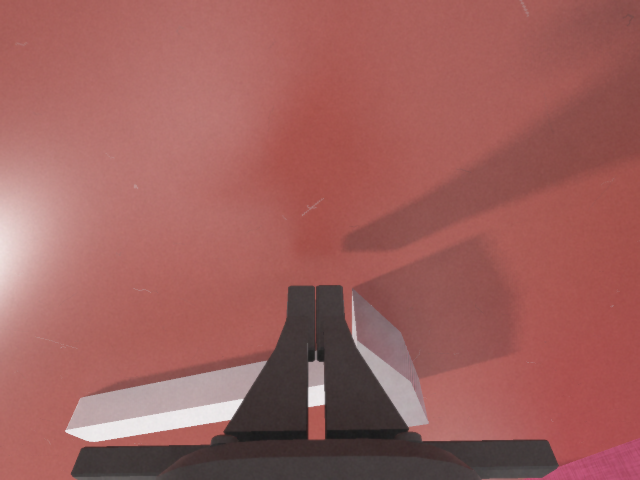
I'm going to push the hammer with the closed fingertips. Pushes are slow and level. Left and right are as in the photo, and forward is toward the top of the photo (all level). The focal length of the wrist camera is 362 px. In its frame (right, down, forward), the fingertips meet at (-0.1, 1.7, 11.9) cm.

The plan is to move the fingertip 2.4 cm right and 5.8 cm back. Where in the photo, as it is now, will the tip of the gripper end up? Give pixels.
(371, 372)

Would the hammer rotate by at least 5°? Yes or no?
Yes
